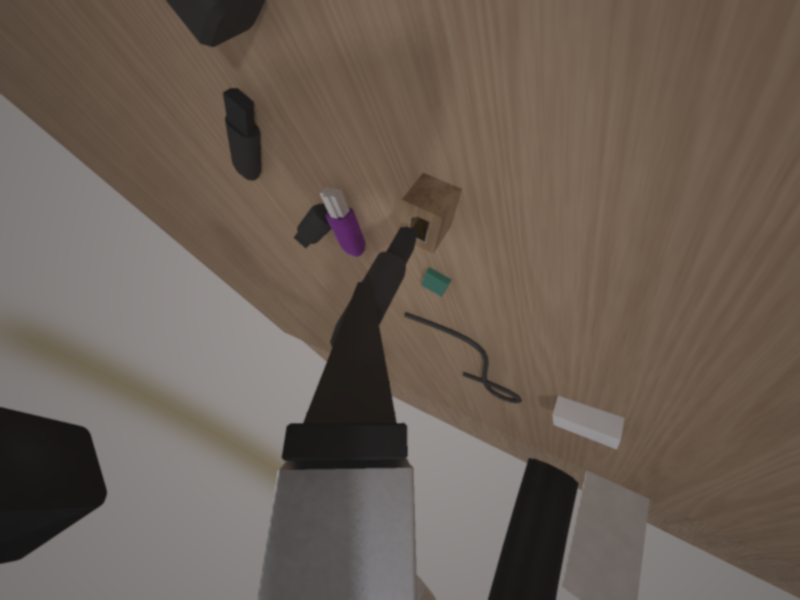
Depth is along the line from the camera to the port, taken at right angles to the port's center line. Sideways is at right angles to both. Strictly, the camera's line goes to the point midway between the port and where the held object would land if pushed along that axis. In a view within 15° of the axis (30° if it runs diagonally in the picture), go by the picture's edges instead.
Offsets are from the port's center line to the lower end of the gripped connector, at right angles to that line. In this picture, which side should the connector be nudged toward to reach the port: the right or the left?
It should be nudged toward the right.
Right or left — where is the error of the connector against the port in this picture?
Left
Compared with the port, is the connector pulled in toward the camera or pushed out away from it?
Pushed out
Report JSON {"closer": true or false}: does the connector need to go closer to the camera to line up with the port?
{"closer": true}
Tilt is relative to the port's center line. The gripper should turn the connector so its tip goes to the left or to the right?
So the tip goes to the right.
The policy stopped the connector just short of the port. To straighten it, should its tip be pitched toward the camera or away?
Its tip should be pitched toward the camera.
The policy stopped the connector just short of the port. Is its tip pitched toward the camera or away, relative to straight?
Its tip is pitched away from the camera.
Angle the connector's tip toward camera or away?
toward
